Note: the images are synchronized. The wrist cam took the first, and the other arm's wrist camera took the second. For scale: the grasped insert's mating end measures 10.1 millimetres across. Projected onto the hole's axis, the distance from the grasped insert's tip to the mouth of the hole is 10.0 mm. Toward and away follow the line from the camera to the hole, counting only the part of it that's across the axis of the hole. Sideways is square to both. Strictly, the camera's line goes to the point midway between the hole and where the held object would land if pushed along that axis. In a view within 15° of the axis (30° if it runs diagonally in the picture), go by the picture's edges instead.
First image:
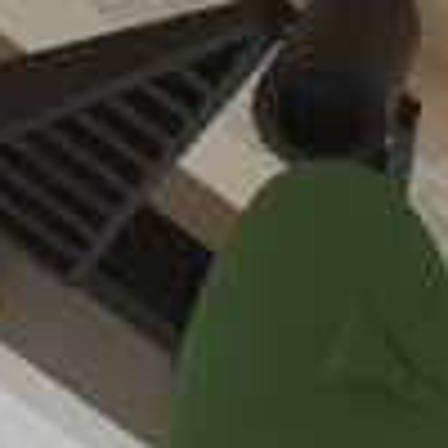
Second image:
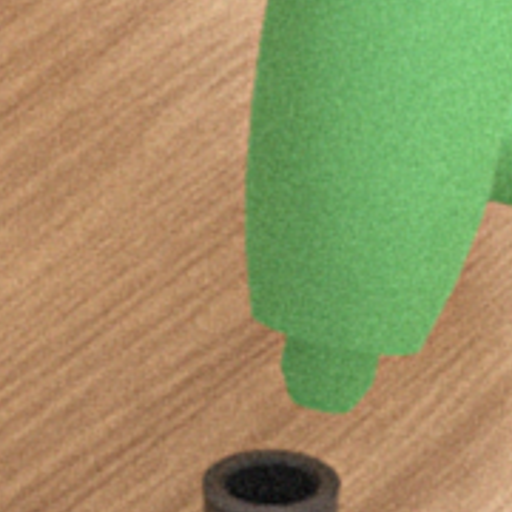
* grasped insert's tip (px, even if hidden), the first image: [329, 194]
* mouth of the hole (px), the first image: [318, 116]
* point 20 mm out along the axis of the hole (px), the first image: [272, 211]
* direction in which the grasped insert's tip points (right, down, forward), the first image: [0.01, -0.52, 0.85]
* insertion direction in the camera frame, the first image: [0.23, -0.51, 0.83]
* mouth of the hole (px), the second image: [271, 480]
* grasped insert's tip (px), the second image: [320, 402]
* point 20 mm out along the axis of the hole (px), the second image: [274, 309]
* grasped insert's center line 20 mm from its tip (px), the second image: [359, 216]
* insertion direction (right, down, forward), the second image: [-0.01, 0.95, 0.32]
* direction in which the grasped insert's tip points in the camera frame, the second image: [-0.19, 0.96, 0.19]
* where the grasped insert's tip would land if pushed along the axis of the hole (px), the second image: [317, 485]
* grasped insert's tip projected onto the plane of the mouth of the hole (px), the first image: [349, 148]
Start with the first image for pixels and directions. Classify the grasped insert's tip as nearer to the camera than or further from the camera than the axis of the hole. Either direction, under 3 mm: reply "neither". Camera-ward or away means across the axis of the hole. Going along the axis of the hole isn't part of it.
neither
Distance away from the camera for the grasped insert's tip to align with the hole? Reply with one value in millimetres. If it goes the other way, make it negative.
-2.1
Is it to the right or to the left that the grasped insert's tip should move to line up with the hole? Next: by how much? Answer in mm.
left, 4.7 mm
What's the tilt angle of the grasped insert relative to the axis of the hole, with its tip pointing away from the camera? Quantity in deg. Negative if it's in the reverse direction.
5
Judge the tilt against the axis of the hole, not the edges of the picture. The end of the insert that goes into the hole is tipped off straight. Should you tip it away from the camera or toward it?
toward
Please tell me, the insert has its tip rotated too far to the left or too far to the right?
Too far to the left.
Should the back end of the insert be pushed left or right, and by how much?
Left, 12°
